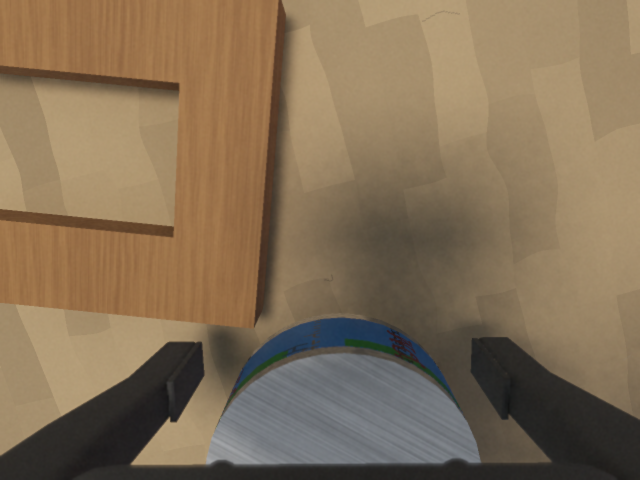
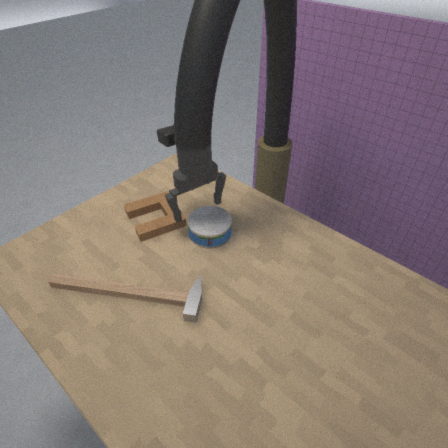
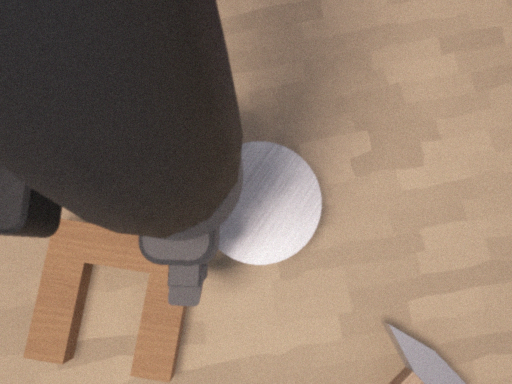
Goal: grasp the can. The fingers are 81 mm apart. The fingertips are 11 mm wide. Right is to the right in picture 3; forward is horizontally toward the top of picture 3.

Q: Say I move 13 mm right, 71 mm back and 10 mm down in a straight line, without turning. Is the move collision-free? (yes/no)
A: no
